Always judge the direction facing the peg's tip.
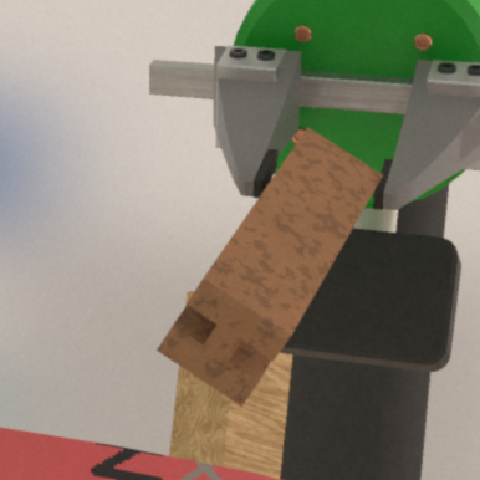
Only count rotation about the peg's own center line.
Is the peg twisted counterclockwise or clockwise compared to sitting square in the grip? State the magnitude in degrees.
28° clockwise
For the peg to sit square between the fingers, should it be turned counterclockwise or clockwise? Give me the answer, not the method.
counterclockwise
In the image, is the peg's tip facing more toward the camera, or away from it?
toward
